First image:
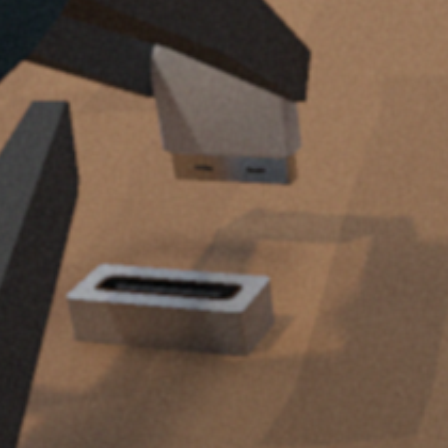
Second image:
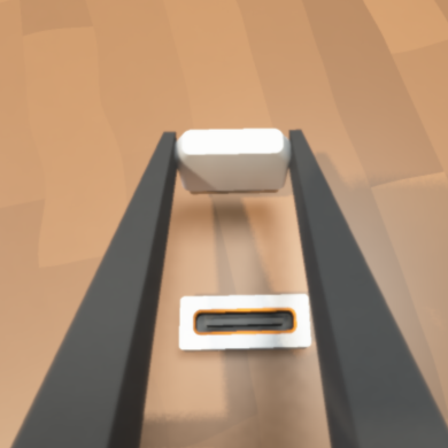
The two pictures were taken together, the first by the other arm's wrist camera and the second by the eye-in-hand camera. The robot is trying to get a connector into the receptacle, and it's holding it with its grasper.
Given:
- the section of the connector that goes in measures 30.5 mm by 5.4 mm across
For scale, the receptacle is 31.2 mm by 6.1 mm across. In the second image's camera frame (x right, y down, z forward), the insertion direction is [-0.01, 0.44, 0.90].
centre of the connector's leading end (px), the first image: [235, 178]
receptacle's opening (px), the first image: [167, 287]
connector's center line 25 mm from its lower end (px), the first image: [222, 78]
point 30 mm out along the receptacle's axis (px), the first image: [147, 155]
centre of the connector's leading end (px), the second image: [234, 186]
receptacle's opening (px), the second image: [244, 321]
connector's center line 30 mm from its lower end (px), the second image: [232, 148]
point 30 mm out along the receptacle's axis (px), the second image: [245, 306]
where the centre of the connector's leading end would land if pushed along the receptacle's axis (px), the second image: [234, 193]
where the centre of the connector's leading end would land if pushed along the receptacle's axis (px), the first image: [239, 203]
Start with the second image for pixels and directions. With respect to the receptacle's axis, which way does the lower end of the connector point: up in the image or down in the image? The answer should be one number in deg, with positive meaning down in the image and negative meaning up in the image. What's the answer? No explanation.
0
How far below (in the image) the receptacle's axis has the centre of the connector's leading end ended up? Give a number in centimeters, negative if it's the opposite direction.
-4.31
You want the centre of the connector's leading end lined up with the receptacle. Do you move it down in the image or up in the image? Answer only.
down
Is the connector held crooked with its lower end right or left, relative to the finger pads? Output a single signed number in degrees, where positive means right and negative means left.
0
